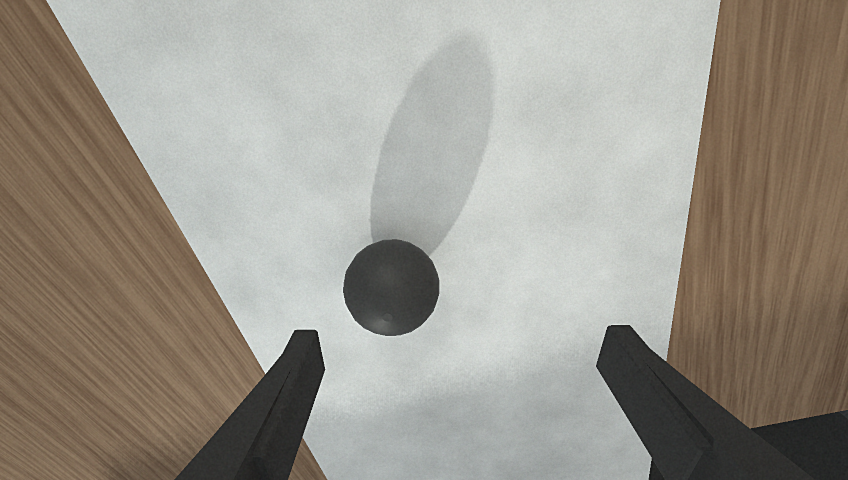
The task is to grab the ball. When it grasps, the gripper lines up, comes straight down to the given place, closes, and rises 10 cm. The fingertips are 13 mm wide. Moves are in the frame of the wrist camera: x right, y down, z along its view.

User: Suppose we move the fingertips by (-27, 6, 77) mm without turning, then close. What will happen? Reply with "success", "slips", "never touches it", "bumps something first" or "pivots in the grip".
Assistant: success

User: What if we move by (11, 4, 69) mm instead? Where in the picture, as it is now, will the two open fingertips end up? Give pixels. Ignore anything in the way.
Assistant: (387, 311) and (547, 309)
